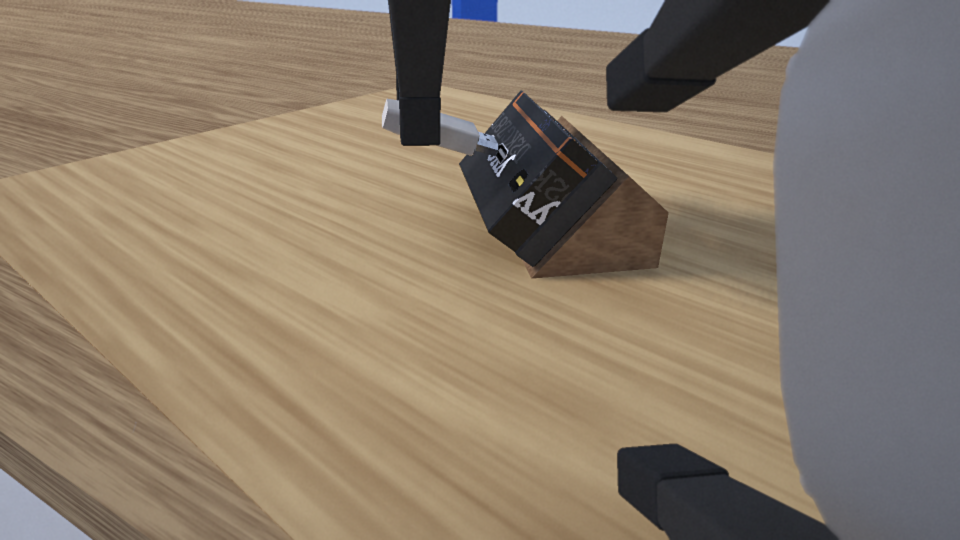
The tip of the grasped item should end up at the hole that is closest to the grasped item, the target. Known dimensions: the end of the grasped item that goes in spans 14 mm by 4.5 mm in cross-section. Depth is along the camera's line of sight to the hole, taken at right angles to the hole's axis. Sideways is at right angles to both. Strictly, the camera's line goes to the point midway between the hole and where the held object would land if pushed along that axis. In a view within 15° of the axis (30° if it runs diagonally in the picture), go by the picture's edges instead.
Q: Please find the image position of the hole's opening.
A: (500, 152)
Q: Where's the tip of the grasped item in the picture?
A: (494, 145)
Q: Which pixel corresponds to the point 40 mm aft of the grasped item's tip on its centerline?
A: (396, 116)
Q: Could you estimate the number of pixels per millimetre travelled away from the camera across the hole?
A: 0.9
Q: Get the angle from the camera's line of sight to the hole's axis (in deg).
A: 69 degrees
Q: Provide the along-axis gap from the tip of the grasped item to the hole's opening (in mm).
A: 3.5 mm
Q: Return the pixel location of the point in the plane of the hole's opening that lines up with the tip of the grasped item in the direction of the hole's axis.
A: (500, 150)
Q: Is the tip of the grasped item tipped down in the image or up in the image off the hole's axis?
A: Up
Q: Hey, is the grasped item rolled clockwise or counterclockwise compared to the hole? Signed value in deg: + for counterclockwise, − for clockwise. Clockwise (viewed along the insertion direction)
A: -1
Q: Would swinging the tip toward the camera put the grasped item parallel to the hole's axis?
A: No
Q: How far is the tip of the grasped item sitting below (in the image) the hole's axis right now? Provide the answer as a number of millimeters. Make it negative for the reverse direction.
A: -0.6
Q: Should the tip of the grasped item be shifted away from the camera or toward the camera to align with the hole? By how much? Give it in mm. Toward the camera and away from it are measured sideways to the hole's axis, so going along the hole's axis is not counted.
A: Toward, 1.0 mm
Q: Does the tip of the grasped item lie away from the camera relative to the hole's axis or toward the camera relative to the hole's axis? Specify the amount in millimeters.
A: Away, 1.0 mm
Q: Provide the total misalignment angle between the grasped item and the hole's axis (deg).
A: 22 degrees
